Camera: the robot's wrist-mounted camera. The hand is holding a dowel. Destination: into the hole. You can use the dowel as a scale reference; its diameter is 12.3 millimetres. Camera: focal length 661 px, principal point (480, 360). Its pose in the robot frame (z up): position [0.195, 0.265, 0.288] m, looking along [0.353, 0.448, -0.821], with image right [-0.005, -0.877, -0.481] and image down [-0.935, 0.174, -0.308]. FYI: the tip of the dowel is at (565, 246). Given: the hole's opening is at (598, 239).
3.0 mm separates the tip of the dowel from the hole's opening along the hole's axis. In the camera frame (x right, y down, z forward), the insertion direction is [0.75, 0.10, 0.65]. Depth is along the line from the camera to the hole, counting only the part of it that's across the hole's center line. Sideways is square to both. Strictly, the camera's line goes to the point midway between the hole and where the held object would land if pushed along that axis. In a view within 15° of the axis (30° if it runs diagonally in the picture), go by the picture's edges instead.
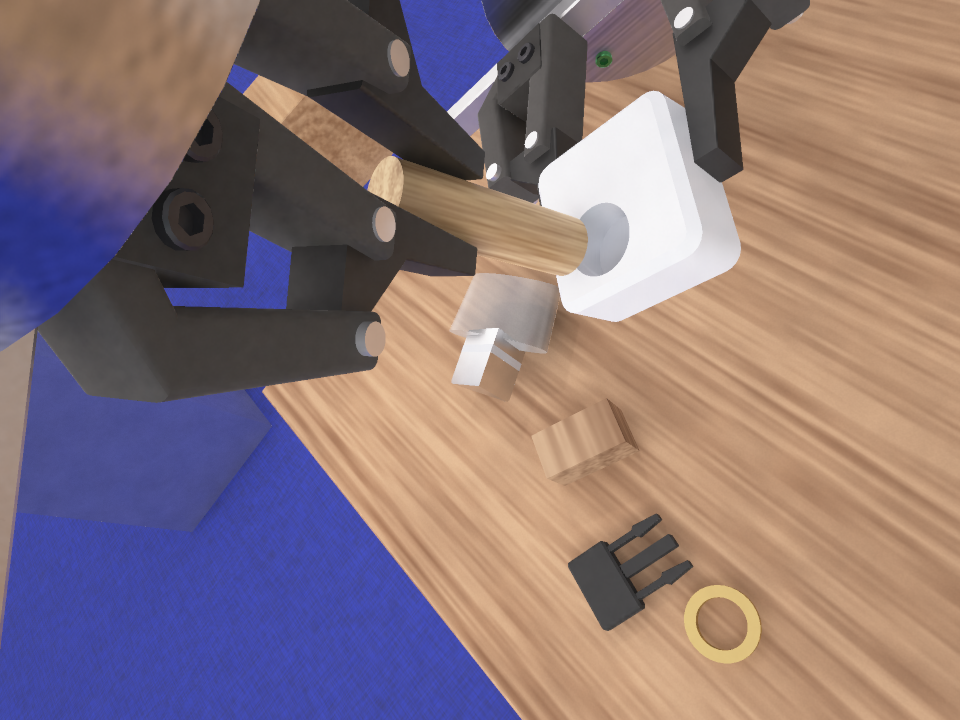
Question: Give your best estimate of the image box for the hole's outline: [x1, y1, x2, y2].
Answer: [570, 202, 629, 276]

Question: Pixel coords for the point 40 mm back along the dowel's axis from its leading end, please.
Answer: (399, 197)

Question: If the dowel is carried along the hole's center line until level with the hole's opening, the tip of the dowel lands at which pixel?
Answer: (575, 249)

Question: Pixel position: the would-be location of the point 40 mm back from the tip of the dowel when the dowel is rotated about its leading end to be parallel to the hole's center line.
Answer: (405, 196)

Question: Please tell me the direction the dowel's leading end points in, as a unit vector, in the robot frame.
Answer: [0.12, -0.39, -0.91]

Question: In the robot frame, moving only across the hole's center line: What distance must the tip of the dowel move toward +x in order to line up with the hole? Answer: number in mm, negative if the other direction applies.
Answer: -0.5

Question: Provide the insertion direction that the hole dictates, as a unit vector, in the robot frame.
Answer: [0.14, -0.35, -0.93]

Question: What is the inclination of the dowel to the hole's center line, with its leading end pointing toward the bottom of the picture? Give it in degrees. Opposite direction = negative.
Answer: -1

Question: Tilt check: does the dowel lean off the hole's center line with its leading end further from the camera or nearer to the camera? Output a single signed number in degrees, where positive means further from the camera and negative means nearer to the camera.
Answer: -3

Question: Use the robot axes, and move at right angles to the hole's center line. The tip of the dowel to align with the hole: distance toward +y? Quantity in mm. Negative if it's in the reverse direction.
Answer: -5.9

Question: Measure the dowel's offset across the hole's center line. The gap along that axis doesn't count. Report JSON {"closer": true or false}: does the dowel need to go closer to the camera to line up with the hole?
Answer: {"closer": true}

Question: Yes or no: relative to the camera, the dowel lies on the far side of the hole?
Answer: Yes
